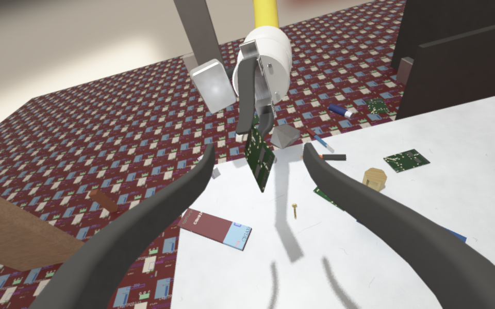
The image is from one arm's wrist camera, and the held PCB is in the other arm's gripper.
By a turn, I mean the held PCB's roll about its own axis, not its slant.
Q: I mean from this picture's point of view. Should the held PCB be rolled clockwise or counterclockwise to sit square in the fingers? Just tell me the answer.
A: counterclockwise
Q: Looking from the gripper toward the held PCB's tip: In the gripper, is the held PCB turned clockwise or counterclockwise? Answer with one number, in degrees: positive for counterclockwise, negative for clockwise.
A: 32
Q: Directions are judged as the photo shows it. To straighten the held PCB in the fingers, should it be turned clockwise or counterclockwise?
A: counterclockwise
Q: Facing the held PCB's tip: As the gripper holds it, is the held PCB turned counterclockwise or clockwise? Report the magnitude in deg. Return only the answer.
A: 32 deg clockwise
